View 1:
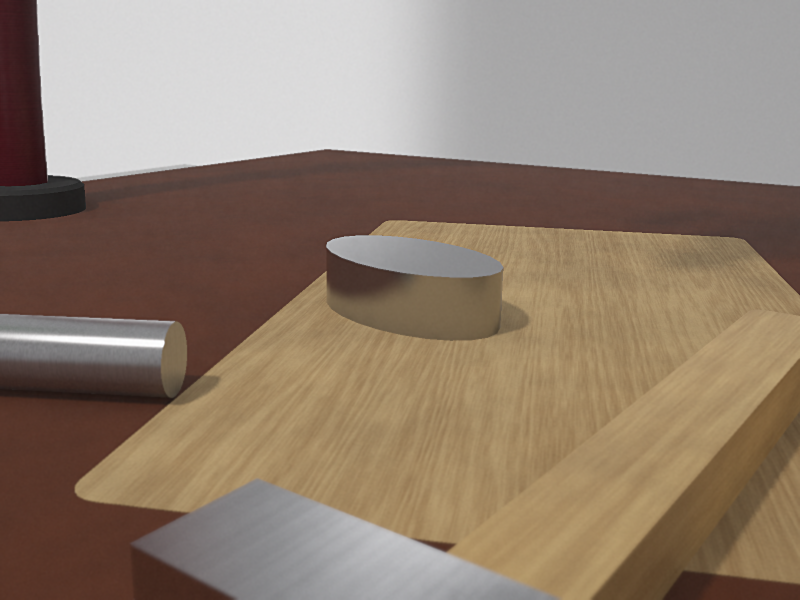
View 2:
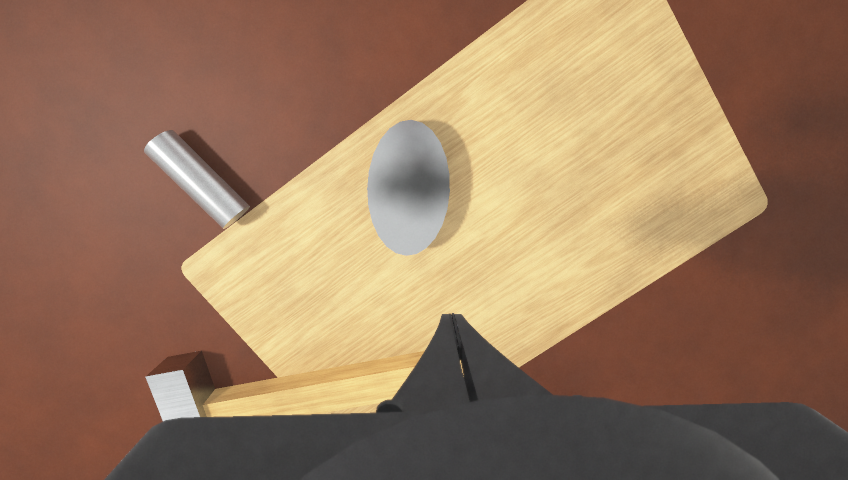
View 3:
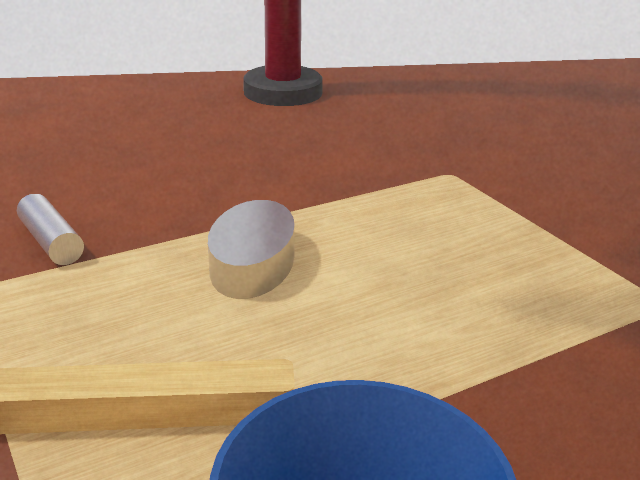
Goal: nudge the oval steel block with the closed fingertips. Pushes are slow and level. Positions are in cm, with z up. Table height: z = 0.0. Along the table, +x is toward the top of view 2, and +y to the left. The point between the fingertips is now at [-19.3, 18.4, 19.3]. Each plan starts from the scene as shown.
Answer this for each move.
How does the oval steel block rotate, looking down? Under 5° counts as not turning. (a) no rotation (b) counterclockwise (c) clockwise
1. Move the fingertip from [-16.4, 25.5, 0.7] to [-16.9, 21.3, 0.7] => a
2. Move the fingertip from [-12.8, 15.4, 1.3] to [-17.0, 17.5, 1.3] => c
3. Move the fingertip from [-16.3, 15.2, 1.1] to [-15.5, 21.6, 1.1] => b
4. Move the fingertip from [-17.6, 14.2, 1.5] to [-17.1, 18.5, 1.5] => a
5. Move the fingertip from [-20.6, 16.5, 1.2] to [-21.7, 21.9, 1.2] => c
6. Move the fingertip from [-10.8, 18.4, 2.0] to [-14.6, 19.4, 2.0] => a
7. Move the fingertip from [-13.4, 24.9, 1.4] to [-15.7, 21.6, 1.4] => a
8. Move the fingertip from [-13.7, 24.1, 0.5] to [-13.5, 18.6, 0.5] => c
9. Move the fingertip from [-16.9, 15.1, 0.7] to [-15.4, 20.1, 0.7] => b
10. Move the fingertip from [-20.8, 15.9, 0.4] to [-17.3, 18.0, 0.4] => b
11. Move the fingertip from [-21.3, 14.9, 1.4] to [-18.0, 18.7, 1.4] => a
